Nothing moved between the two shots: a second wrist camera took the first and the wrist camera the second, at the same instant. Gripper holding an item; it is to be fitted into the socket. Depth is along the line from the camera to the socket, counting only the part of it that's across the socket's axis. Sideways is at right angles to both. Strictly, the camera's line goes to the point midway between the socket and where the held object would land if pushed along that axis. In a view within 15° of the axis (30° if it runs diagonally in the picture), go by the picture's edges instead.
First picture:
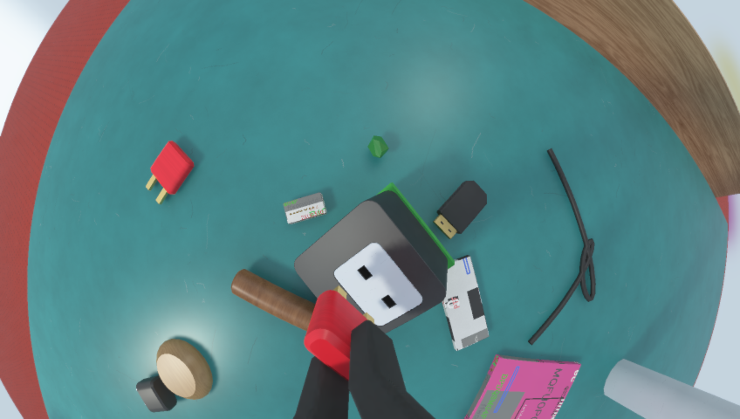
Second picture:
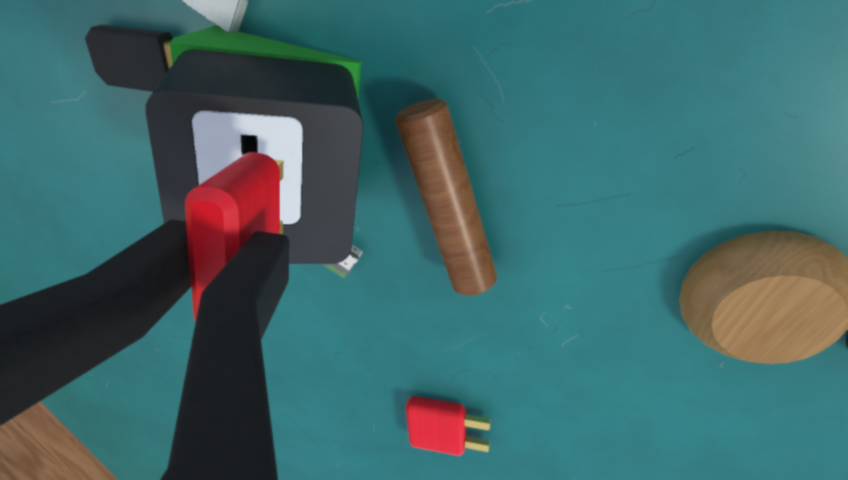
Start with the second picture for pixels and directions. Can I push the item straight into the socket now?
Not yet. Tilt the item's rear end 16° right and 8° to the far side, pivoting on its leading end. Shift the item 10.4 mm left and 0.5 mm to the near side. Then guide it straight in.
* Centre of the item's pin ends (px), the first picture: (354, 304)
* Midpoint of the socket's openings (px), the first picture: (377, 287)
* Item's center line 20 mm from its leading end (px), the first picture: (353, 324)
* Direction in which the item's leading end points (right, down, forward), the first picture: [-0.03, -0.15, 0.99]
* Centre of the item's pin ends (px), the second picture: (278, 198)
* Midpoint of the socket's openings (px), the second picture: (250, 172)
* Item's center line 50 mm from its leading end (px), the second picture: (216, 265)
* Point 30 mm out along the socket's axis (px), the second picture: (241, 219)
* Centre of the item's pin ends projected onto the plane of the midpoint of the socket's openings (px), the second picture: (279, 179)
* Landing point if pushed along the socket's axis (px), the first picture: (362, 293)
